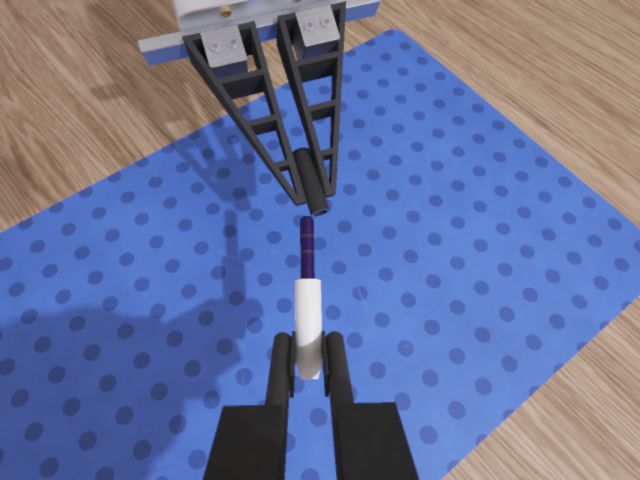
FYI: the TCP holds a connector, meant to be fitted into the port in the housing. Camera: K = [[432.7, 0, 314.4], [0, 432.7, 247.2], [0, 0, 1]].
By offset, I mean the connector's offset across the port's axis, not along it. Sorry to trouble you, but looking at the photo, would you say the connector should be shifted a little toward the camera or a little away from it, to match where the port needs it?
away
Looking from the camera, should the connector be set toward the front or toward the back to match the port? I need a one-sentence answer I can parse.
It should be set toward the back.
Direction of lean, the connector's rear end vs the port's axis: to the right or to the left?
Left
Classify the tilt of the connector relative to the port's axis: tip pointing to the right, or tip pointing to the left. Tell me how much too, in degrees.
Right, 16°
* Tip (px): [306, 217]
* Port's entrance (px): [320, 213]
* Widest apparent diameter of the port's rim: 15 px
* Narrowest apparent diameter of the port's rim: 5 px
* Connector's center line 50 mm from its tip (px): [308, 326]
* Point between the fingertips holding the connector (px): [308, 341]
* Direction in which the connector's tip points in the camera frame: [-0.02, -0.96, 0.27]
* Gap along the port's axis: 1.1 mm
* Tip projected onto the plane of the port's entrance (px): [306, 215]
